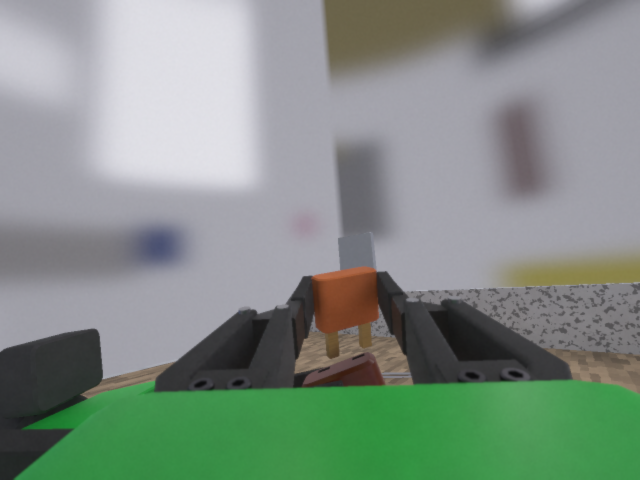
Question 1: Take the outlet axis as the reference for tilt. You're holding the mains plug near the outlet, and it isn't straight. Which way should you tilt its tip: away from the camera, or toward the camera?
toward

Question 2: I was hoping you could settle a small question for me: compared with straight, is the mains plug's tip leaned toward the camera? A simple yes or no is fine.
No

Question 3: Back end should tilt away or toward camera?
away

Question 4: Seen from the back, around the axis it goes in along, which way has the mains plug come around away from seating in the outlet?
Counterclockwise

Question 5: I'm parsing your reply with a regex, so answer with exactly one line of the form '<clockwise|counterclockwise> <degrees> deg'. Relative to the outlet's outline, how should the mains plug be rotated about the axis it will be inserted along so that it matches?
clockwise 29 deg

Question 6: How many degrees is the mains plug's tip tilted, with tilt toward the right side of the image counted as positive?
-16°

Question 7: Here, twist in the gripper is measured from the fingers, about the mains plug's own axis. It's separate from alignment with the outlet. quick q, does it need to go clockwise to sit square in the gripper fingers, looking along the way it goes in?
yes

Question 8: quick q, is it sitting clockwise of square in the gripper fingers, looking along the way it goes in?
no

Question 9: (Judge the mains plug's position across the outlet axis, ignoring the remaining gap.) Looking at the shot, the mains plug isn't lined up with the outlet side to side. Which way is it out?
Right

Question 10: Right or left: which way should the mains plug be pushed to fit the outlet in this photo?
It should be pushed to the left.

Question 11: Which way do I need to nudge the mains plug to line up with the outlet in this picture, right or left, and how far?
Left, 7.3 mm
